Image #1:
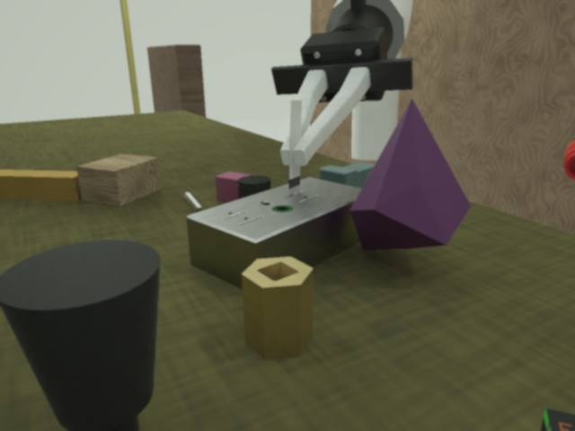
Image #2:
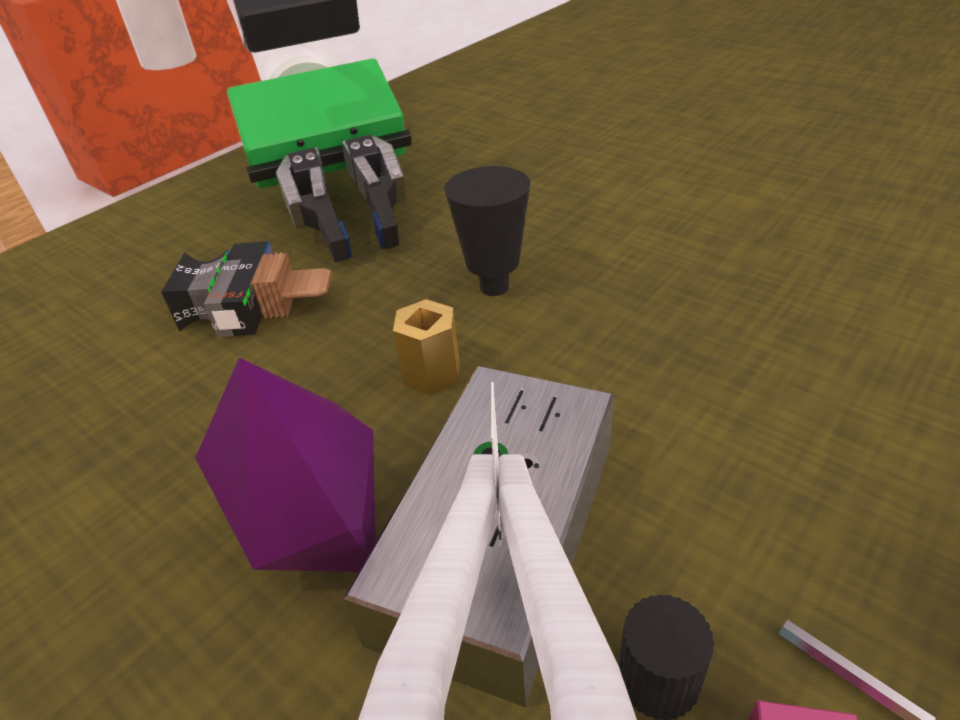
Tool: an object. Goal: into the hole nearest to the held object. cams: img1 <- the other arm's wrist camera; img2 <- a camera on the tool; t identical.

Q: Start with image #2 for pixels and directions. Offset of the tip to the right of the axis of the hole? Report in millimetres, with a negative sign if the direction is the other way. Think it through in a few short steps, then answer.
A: Tip at [500, 519], hole at [501, 522]
Gap along the axis ≈ 1.2 mm
Pushed straight in, it lands at [500, 521]
Its miss has a component of 0.3 px to the left
Scale that way ≈ 3.07 px/mm
Offset = 0.3 / 3.07 = 0.1 mm
So: -0.1
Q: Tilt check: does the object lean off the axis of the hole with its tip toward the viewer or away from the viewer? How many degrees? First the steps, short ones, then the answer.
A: Tip at [500, 519]
50 mm back along its center line: [493, 428]
If it were straight, that would be at [491, 411]
The difference has a component of 15.5 px toward the viewer
At about 2.65 px/mm, that's 15.5 / 2.65 = 5.8 mm
Its upper end leans asin(5.8 / 50) = 7° that way, so its tip points away from the viewer
So: away, 7 degrees
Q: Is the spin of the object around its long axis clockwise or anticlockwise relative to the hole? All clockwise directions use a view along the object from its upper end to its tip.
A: anticlockwise
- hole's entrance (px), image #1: [294, 194]
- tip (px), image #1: [294, 192]
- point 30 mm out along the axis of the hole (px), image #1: [294, 148]
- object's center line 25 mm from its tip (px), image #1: [295, 154]
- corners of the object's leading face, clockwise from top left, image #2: [499, 495], [501, 495], [501, 545], [499, 545]
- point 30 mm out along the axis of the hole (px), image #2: [495, 462]
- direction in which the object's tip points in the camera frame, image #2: [0.06, 0.67, 0.74]
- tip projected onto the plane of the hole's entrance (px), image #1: [294, 194]
